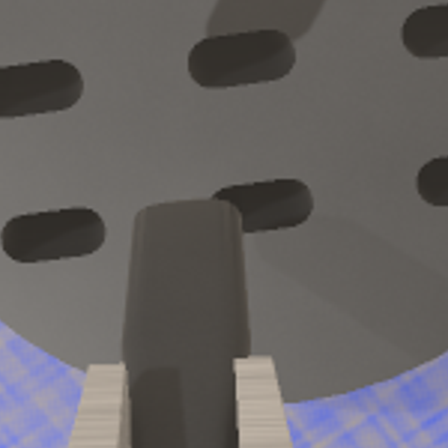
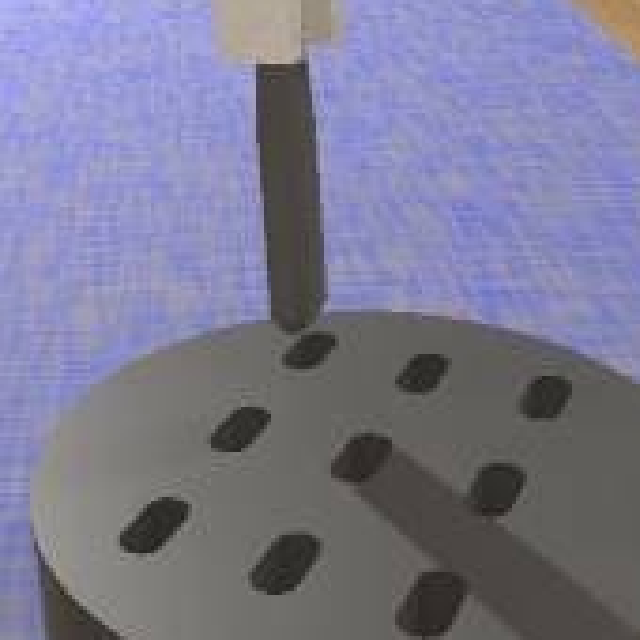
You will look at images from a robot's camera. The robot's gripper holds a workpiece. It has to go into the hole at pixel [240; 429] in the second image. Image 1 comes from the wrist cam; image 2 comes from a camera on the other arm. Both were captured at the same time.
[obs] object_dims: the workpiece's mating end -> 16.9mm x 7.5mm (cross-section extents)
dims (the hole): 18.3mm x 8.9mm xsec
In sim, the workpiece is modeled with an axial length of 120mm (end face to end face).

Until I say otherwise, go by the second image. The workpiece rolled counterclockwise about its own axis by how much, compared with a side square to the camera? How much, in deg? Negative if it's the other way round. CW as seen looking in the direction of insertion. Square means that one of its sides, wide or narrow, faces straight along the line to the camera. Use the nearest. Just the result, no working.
-26.3
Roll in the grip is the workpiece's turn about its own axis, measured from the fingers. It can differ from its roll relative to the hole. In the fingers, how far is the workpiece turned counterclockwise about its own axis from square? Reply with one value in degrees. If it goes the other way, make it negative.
2.0
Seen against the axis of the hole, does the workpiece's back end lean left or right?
Left
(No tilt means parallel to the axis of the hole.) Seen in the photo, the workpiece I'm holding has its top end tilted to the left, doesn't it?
Yes
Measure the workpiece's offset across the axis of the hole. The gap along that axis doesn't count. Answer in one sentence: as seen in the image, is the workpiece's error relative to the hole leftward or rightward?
Its error is rightward.
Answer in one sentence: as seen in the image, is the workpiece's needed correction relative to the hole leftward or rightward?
Its needed correction is leftward.
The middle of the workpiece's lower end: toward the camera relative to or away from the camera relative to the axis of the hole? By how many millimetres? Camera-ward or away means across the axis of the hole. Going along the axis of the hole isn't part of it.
Away, 8.1 mm
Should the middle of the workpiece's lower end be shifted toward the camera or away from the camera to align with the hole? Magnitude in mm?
Toward, 8.1 mm
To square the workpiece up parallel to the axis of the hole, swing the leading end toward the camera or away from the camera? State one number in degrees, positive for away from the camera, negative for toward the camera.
6.3
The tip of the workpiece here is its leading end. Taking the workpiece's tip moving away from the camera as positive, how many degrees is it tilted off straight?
-6.3°
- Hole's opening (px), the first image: (260, 206)
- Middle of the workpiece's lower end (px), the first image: (187, 212)
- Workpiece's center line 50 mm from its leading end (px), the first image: (185, 393)
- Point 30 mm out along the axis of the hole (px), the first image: (284, 276)
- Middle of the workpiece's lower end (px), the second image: (300, 325)
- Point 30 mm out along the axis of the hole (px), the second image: (234, 297)
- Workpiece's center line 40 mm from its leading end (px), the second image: (286, 133)
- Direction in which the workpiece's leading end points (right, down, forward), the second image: [0.10, 0.94, 0.32]
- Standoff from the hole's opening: 19.3 mm
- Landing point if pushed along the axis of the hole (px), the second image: (301, 406)
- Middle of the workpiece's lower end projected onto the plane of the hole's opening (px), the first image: (179, 173)
